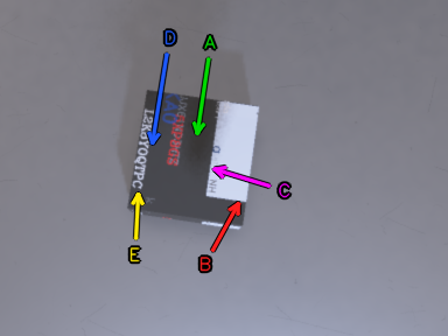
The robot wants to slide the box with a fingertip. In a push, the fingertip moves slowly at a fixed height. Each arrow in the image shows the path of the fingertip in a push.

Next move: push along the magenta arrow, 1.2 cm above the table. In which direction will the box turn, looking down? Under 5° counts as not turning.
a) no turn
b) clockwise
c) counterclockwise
a
